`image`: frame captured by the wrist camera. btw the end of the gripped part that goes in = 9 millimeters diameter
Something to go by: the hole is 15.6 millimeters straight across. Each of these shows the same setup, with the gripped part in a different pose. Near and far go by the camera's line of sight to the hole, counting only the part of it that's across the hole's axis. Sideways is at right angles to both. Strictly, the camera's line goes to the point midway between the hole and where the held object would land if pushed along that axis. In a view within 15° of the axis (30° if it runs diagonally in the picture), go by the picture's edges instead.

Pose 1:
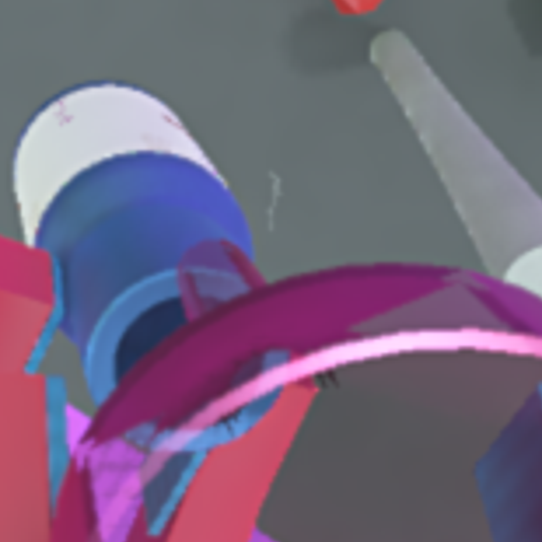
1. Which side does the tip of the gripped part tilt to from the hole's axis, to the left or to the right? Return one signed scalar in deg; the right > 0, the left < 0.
1

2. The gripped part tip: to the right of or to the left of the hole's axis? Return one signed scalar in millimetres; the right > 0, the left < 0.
6.2

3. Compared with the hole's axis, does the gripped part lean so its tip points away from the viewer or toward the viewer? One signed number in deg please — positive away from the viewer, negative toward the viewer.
3
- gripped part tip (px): (213, 274)
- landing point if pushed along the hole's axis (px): (207, 263)

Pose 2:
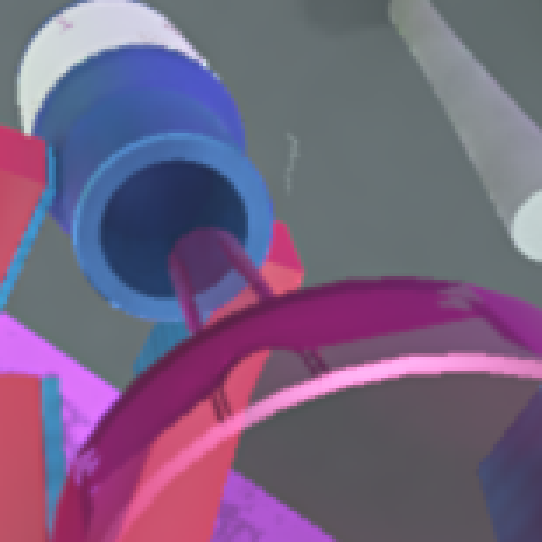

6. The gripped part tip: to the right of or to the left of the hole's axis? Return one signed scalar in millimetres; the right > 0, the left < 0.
1.5

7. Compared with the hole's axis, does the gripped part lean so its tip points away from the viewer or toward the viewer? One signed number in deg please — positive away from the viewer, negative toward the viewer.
0
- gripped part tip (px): (206, 263)
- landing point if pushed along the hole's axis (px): (188, 227)

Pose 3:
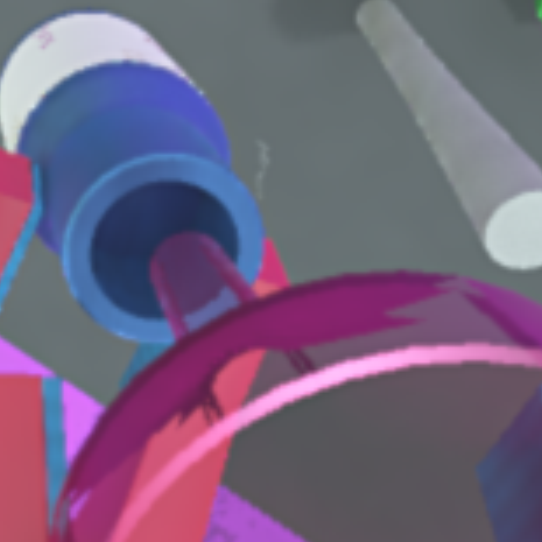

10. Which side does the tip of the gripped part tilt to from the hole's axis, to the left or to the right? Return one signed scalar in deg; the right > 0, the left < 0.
0

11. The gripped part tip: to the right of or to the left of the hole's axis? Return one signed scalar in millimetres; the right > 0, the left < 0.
1.3

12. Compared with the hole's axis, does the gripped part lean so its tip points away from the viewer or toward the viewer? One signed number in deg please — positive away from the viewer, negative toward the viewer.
0
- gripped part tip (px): (187, 267)
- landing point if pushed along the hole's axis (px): (171, 238)

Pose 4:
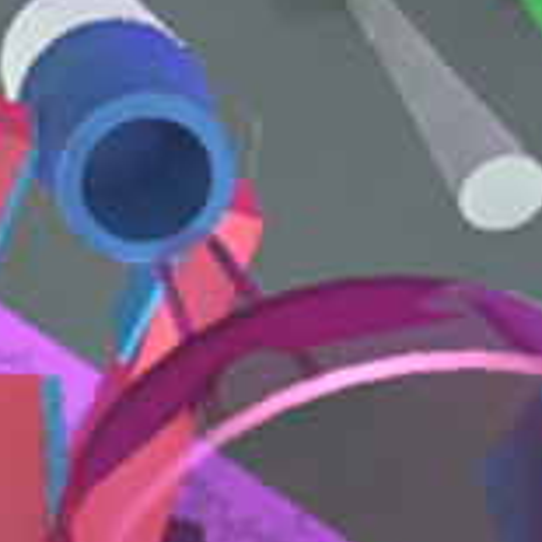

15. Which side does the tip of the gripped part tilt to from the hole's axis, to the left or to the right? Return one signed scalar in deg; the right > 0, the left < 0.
0

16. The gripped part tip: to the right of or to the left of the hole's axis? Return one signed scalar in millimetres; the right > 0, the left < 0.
0.0

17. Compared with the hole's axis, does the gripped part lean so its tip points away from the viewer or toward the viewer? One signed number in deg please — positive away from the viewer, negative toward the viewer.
0
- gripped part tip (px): (192, 264)
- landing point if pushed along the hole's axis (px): (146, 181)

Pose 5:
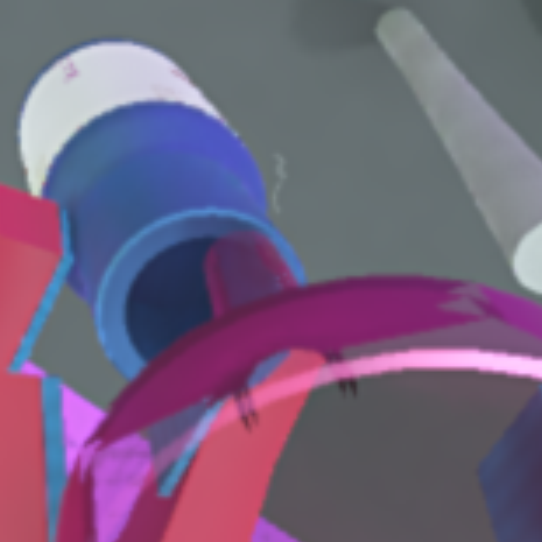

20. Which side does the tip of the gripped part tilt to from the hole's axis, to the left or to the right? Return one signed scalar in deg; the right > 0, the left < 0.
4

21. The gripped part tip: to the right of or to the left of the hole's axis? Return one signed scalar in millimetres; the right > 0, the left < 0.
5.5

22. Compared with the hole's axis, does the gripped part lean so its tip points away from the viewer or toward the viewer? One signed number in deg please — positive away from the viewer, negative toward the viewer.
3
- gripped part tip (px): (242, 265)
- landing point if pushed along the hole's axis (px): (240, 262)

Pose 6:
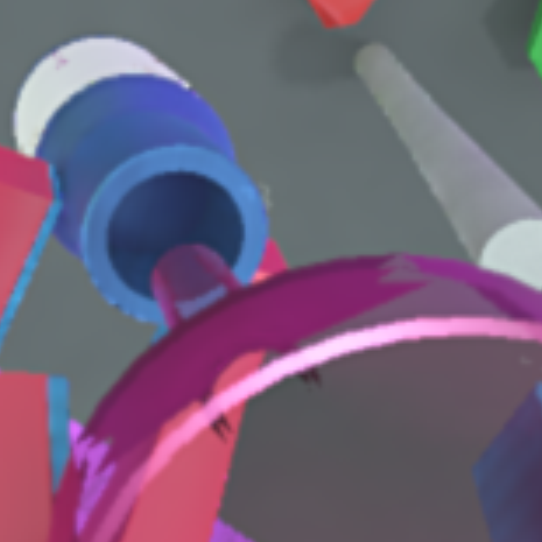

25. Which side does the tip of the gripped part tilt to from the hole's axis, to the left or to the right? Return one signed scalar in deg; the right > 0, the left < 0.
0

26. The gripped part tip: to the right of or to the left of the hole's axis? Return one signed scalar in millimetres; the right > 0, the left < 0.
-2.3

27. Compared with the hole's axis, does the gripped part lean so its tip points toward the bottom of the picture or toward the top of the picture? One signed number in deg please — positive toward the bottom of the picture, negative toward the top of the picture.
0
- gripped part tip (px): (189, 280)
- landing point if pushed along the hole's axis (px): (155, 225)
